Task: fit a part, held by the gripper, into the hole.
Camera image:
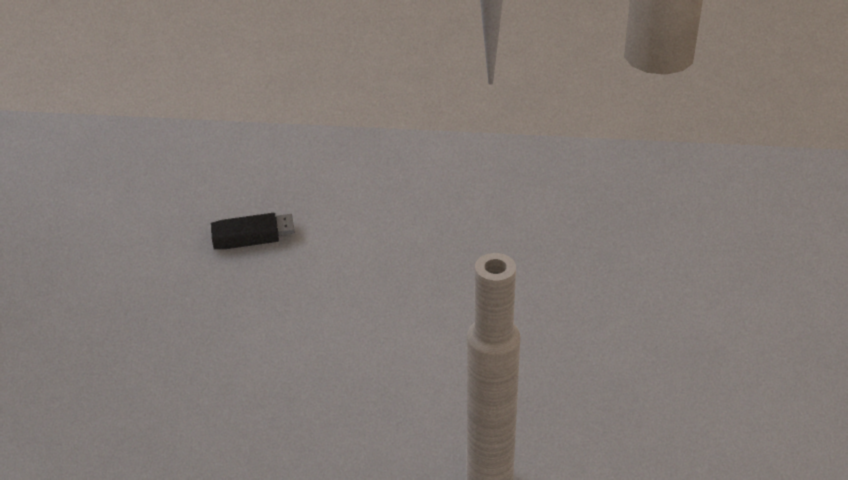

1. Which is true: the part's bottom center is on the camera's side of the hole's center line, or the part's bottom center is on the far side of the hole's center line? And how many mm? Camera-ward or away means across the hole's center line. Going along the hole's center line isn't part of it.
1.7 mm to the far side
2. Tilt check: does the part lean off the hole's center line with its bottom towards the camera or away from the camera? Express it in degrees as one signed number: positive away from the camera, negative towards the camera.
-8.6
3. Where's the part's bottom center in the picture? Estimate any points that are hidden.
(490, 83)
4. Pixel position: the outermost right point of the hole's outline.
(506, 266)
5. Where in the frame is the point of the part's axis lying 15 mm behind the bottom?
(491, 36)
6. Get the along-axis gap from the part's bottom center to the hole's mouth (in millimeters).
73.2
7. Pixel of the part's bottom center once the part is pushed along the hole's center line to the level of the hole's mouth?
(487, 263)
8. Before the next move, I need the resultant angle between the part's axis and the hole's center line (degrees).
8.7
